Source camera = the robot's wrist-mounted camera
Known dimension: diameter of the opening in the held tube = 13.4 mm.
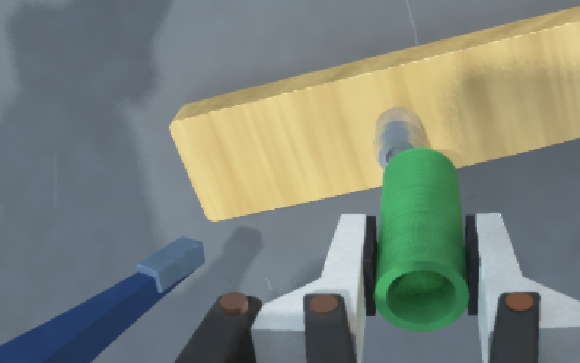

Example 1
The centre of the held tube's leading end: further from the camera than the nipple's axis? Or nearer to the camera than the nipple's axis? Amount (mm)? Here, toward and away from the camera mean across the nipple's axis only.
further, 0.1 mm

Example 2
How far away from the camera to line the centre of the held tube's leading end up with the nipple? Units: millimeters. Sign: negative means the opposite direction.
-0.1

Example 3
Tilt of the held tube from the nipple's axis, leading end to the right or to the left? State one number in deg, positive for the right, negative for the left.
1.0

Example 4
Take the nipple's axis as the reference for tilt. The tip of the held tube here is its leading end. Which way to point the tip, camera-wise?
Away from the camera.

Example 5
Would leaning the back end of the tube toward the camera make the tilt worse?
No

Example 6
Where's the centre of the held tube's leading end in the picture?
(420, 179)

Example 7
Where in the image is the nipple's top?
(398, 158)

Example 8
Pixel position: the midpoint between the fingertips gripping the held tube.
(421, 242)

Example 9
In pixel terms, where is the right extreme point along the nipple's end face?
(418, 158)

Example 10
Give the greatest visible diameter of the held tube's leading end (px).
75 px

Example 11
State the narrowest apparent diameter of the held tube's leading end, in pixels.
64 px

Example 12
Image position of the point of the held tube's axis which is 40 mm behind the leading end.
(421, 286)

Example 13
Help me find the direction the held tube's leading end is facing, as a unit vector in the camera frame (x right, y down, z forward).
[-0.01, -0.37, 0.93]

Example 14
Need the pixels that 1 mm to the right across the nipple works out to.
4.0

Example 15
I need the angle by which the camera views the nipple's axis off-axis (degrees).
27.5°

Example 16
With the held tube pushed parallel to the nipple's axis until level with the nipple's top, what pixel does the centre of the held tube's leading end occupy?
(419, 158)

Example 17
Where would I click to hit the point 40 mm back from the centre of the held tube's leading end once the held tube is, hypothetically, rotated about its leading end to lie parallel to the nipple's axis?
(424, 281)
